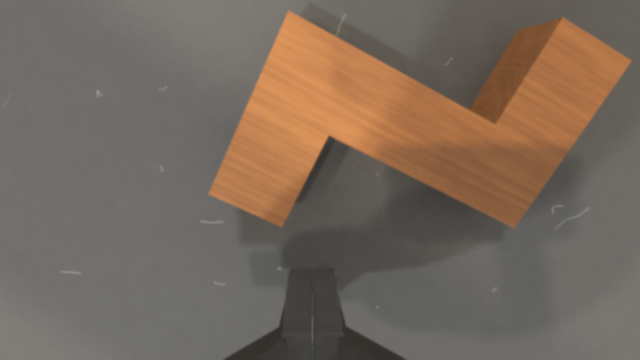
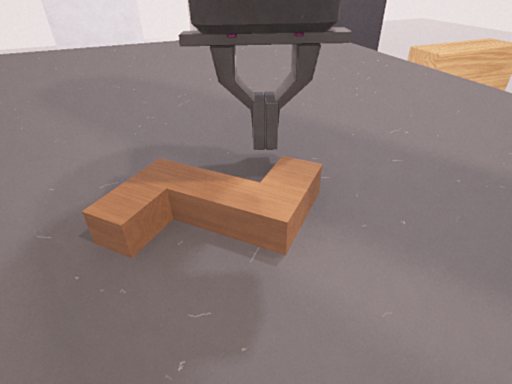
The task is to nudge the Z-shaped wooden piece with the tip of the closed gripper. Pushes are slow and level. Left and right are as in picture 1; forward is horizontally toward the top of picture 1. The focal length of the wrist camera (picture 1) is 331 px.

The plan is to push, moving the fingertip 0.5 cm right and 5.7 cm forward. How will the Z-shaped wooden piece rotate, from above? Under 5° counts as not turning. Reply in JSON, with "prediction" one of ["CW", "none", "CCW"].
{"prediction": "CW"}

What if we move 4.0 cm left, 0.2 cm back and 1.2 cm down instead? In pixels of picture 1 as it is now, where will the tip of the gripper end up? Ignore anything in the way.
(203, 282)
